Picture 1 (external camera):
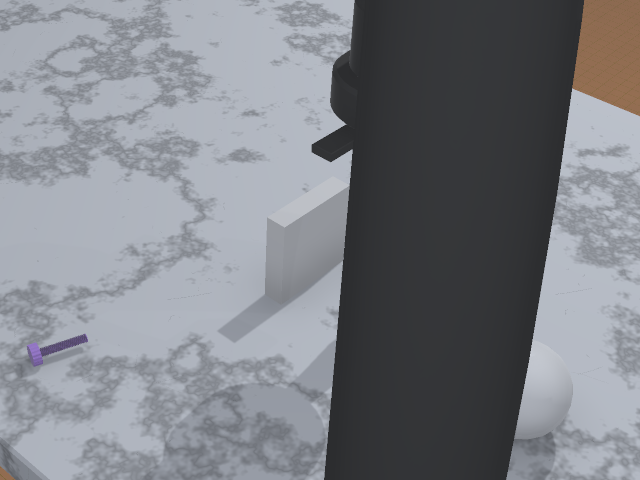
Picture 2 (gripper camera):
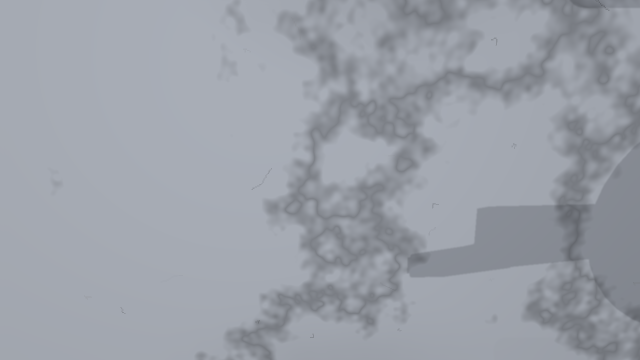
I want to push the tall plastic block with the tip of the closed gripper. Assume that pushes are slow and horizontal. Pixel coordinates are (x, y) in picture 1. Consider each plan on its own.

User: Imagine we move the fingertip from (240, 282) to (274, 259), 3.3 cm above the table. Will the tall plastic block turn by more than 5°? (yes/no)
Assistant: no

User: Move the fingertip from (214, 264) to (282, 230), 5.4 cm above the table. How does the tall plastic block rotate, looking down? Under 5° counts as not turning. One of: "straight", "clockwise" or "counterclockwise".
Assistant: straight

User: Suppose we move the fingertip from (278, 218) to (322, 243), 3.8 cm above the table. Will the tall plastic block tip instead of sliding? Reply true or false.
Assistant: true
